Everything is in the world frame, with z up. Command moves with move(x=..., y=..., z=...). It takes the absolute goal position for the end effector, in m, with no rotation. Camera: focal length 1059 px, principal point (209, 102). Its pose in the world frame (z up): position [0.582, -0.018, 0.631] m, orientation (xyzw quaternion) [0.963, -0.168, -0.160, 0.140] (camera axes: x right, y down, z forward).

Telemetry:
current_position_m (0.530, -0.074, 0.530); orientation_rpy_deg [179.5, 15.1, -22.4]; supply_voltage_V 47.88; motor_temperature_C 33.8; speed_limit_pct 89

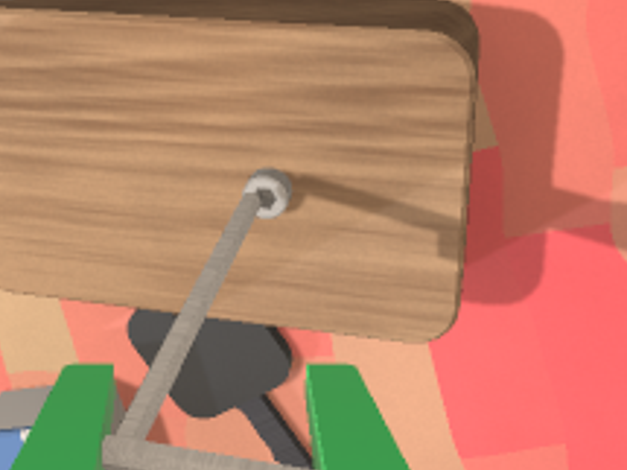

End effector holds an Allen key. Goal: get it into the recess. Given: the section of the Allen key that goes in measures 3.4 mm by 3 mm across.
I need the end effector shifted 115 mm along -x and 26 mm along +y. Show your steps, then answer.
Now at (0.530, -0.074, 0.530)
Move by (-0.115, 0.026, 0.000)
x: 0.530 - 0.115 = 0.415
y: -0.074 + 0.026 = -0.048
z: 0.530 + 0.000 = 0.530
Final answer: move(x=0.415, y=-0.048, z=0.530)

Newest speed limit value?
89%

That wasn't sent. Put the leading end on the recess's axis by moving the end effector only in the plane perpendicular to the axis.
move(x=0.530, y=-0.077, z=0.530)
